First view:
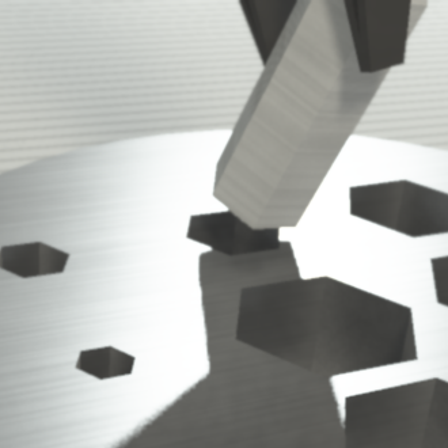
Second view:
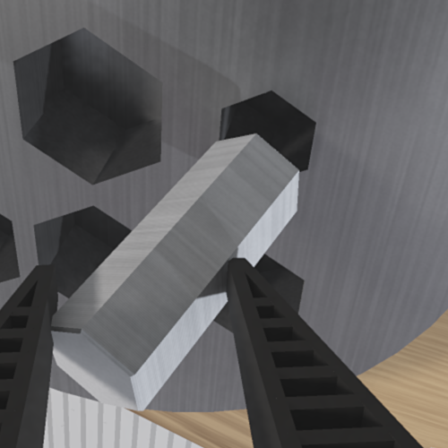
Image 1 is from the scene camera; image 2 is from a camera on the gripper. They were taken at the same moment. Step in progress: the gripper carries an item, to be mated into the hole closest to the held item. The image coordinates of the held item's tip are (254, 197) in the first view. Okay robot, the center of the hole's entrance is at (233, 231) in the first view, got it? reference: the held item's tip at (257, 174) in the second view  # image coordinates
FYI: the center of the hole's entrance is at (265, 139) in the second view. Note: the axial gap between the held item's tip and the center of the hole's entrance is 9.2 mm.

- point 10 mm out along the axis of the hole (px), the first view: (237, 196)
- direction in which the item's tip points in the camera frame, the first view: [-0.38, 0.62, 0.69]
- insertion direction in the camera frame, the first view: [-0.09, 0.82, 0.56]
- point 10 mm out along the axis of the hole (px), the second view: (259, 159)
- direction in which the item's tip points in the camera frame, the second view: [0.56, -0.65, 0.51]
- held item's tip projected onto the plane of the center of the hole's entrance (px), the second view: (263, 156)
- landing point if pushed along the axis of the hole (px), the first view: (251, 229)
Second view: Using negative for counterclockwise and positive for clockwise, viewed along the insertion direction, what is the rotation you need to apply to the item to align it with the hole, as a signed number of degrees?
+3°
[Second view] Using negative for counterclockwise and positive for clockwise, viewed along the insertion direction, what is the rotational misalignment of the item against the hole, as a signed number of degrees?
-3°
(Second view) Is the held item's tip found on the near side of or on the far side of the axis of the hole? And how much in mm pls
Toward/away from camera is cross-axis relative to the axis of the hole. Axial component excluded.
far side, 5.2 mm
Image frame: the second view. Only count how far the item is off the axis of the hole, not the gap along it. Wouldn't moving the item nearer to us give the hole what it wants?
Yes
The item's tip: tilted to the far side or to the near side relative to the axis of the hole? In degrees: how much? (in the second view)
near side, 13°
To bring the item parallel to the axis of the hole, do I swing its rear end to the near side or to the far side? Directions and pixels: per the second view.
near side
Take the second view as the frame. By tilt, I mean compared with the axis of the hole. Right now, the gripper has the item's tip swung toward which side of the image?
Right
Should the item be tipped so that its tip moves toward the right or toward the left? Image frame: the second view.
Its tip should move toward the left.
